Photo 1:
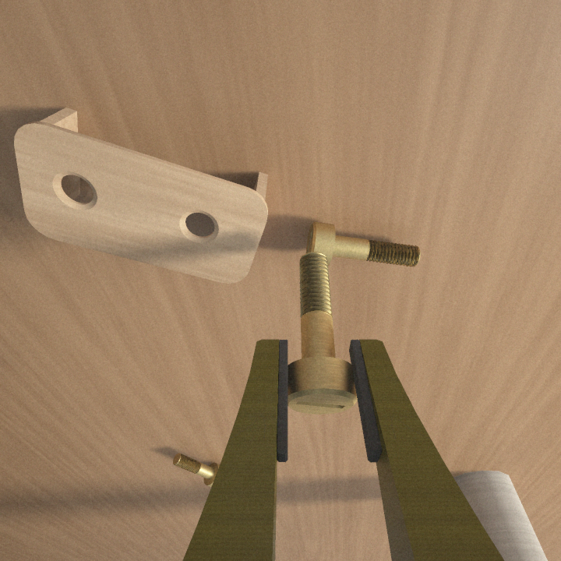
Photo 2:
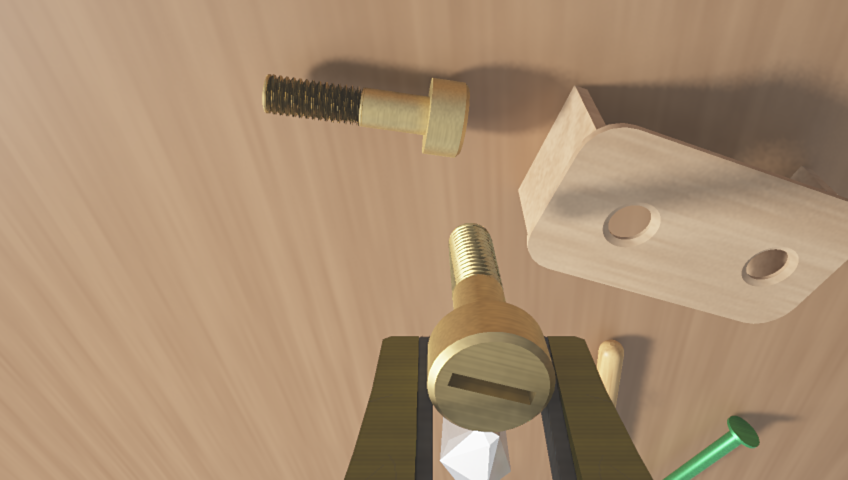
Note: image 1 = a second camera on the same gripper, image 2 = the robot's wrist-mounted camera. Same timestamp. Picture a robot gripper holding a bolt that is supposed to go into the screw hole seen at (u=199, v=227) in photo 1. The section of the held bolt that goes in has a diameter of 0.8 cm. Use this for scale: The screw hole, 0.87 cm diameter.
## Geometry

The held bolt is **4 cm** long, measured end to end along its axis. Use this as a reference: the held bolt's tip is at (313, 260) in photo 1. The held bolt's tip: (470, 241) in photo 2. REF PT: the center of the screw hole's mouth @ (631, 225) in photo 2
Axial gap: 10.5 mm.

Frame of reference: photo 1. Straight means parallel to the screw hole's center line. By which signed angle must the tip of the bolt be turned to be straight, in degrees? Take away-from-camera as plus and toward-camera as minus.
+13°
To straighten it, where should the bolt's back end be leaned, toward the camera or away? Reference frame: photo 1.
It should be leaned toward the camera.
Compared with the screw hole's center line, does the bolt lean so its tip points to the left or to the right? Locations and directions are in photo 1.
left
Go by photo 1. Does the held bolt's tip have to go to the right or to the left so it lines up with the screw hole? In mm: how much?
33.5 mm left
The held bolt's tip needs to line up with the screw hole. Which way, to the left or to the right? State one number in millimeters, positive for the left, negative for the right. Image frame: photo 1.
33.5
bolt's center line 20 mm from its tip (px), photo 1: (316, 323)
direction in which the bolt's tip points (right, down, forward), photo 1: [0.01, -0.80, 0.60]
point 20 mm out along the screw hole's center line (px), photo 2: (663, 295)
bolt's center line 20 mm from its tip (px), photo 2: (478, 300)
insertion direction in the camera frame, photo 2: [0.00, -0.63, 0.78]
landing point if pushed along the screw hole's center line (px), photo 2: (467, 208)
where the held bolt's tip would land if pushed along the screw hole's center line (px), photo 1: (311, 239)
